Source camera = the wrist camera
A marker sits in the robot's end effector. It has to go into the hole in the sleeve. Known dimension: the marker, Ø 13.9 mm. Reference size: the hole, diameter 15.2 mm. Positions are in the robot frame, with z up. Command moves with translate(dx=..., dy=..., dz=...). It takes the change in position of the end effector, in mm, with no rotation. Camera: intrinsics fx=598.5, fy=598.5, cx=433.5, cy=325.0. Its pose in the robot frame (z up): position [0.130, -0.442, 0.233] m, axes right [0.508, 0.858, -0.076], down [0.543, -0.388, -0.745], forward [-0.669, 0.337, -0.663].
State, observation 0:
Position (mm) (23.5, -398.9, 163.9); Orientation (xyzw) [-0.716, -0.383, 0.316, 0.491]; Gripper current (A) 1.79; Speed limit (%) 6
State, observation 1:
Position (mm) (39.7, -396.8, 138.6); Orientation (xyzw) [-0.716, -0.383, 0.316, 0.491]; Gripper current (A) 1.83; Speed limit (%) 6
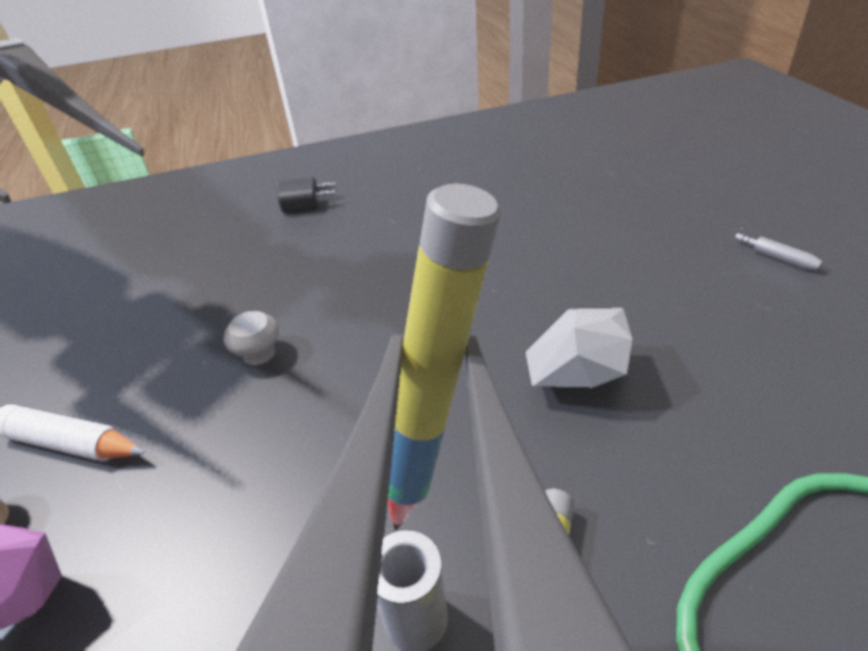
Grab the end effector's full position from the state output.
(39.7, -396.8, 138.6)
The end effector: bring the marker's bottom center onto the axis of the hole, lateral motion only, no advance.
translate(dx=0.4, dy=-0.2, dz=0.0)
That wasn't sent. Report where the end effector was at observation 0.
(23.5, -398.9, 163.9)
